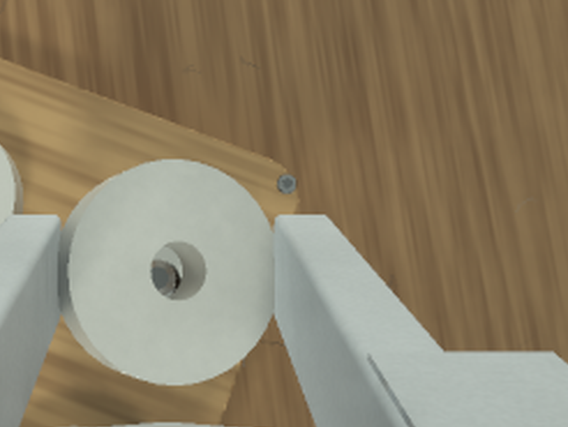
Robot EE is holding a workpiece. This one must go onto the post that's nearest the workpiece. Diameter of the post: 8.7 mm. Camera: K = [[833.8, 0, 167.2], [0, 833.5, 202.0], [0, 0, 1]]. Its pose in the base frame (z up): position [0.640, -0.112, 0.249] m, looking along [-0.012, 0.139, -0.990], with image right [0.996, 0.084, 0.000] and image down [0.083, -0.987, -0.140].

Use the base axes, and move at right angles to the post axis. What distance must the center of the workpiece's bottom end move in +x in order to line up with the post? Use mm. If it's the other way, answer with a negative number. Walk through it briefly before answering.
Move right ≈ 0.0 mm, along [1.00, 0.08, 0.00]
Move down in the image ≈ 0.8 mm, along [0.08, -1.00, 0.00]
x: 0.0 × 1.0 + 0.8 × 0.08 = 0.1 mm
Answer: 0.1
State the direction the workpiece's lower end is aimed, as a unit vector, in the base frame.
[-0.34, 0.01, -0.94]
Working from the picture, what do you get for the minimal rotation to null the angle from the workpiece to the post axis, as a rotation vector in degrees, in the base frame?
[-1, -20, 0]
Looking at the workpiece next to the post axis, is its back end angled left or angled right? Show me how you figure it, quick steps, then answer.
Lower end at (156, 271)
10 mm back along its center line: (172, 271)
If it were straight, that would be at (156, 268)
The difference has a component of 16.4 px right
At about 4.85 px/mm, that's 16.4 / 4.85 = 3.4 mm
Its back end leans asin(3.4 / 10) = 20° that way, so its lower end points left
Answer: right
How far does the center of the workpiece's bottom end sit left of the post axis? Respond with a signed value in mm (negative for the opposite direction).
0.0
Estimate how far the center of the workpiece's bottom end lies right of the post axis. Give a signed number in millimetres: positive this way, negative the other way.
0.0
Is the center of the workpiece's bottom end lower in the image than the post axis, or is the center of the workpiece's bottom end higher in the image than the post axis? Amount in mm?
higher, 0.8 mm
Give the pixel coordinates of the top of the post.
(157, 278)
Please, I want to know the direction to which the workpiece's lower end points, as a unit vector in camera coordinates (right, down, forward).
[-0.34, 0.09, 0.94]
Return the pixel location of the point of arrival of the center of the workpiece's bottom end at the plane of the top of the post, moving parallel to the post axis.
(157, 274)
